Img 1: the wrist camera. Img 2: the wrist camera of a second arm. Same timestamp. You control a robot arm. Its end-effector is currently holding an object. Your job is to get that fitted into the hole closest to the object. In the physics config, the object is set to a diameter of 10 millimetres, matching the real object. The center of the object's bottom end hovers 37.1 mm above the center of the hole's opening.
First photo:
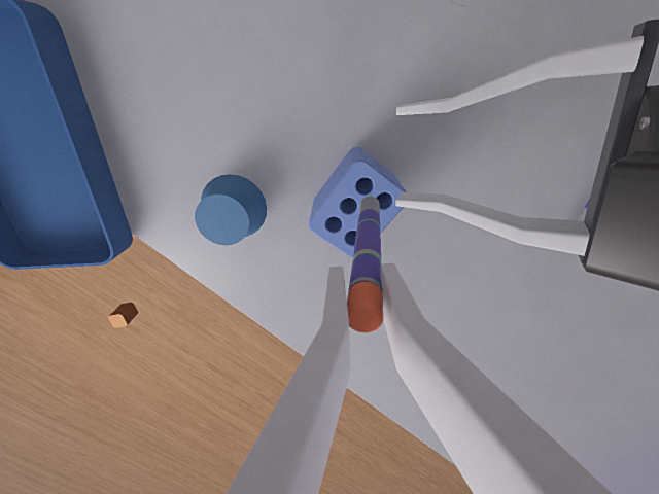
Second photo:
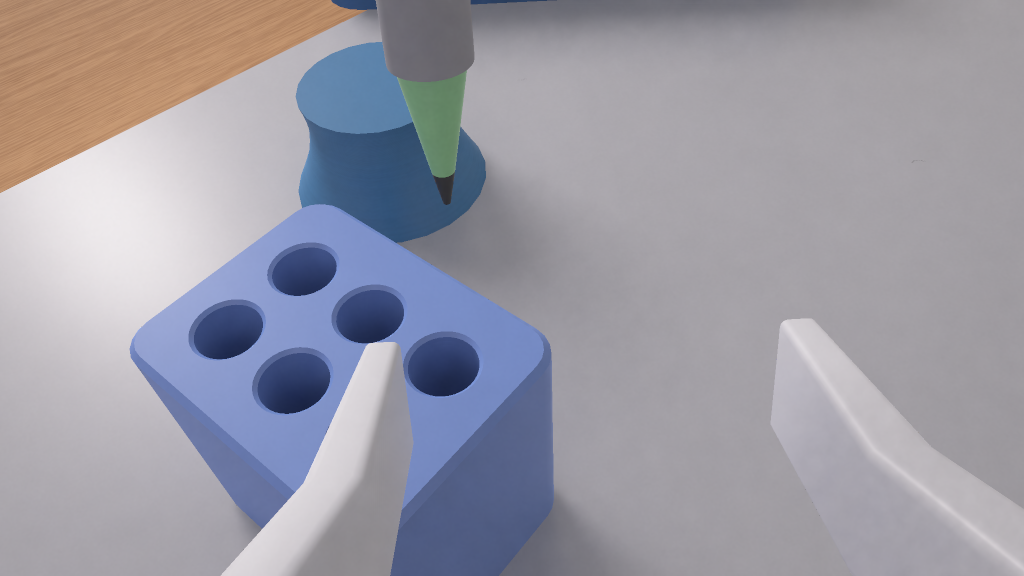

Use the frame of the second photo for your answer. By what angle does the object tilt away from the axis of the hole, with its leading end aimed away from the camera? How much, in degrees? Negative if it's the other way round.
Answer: -6
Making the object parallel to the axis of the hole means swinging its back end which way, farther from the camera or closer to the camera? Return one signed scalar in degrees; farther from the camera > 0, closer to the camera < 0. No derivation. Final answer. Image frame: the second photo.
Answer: -6
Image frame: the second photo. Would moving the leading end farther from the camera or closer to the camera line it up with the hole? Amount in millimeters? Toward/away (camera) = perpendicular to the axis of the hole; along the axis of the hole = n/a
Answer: 1.3 mm farther
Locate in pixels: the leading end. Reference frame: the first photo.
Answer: (370, 194)
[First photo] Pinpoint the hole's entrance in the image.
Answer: (364, 186)
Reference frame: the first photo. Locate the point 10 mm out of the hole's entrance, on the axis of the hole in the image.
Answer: (365, 190)
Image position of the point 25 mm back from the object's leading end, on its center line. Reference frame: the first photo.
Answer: (369, 208)
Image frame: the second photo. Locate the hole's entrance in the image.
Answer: (443, 363)
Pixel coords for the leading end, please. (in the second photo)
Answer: (447, 202)
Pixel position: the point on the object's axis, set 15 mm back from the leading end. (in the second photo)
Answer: (435, 100)
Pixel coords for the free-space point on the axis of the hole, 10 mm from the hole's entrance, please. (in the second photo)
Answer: (435, 327)
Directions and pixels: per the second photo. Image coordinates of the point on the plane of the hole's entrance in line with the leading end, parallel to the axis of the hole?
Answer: (471, 364)
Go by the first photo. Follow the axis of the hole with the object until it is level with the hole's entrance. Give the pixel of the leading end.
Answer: (365, 179)
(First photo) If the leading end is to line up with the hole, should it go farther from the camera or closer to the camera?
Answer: Farther
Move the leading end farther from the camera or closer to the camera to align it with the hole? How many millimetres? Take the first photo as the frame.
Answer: 4.4 mm farther
